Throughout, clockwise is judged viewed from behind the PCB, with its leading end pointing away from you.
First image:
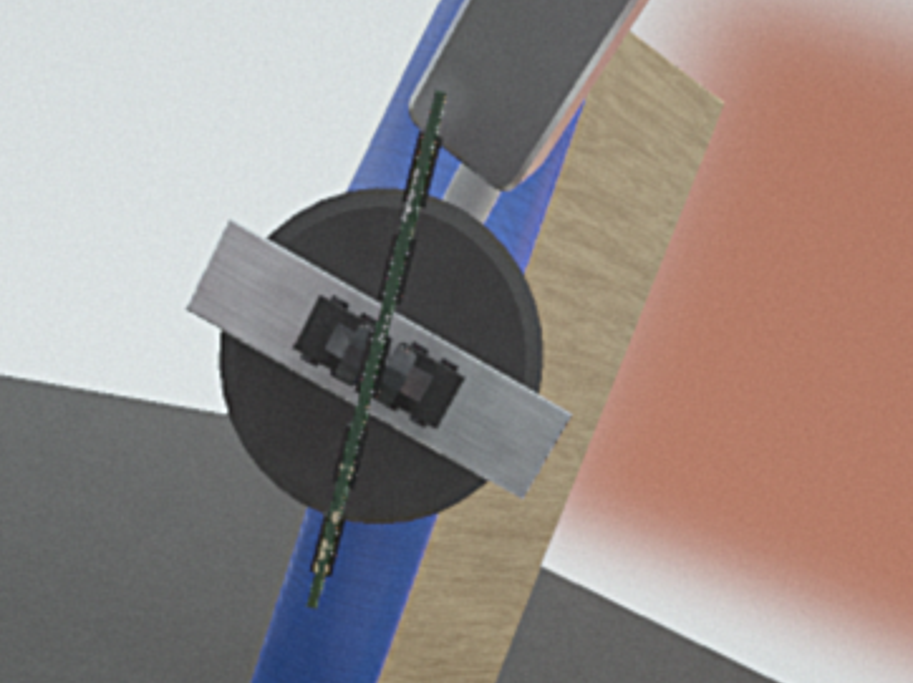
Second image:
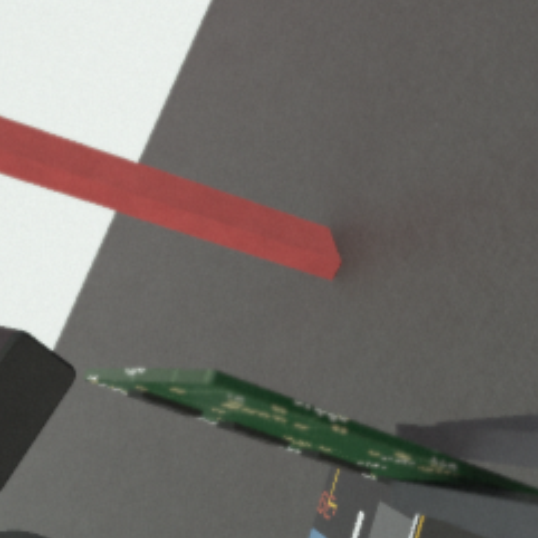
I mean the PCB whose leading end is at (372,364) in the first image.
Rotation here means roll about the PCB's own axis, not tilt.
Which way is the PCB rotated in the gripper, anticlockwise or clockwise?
clockwise
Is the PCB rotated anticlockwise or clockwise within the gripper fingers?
clockwise
